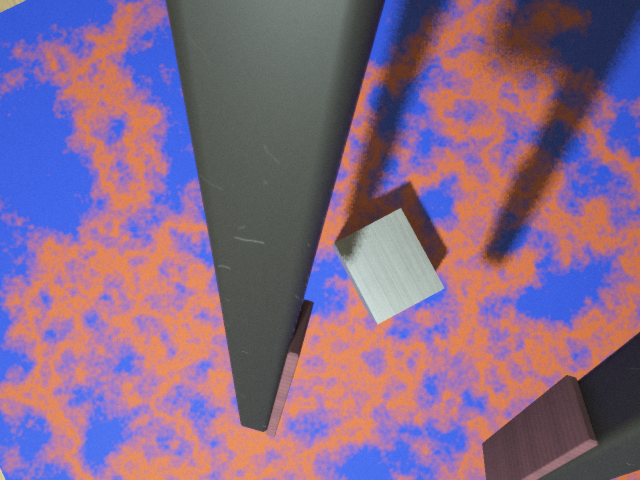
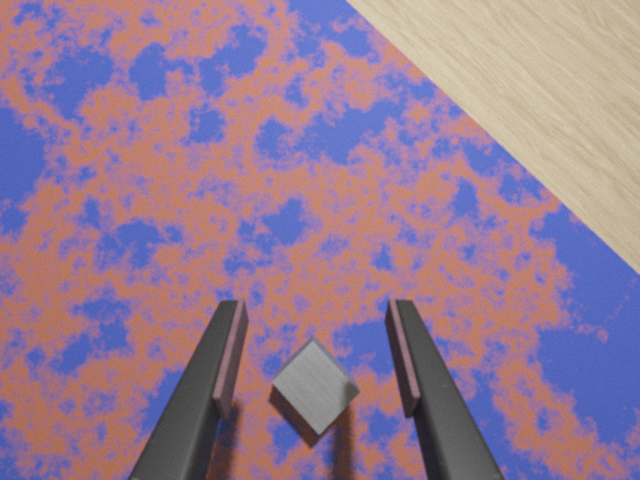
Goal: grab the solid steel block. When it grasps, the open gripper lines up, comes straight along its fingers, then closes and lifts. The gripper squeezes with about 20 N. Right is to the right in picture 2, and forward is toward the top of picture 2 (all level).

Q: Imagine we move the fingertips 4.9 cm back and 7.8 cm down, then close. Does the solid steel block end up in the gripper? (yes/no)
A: yes
